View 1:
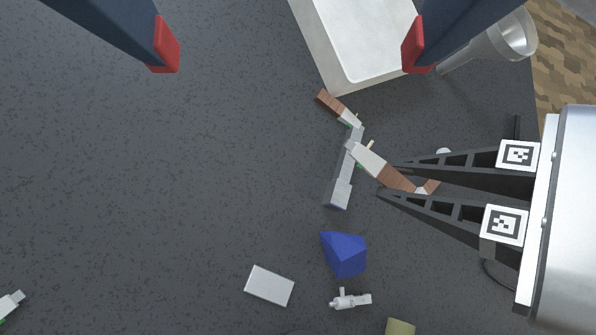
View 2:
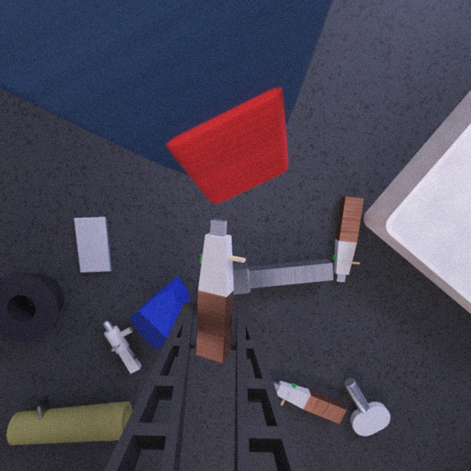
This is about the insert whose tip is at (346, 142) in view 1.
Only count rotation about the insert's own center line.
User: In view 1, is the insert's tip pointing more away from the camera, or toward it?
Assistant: Toward
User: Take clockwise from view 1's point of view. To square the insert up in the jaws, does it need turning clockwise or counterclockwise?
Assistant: Counterclockwise
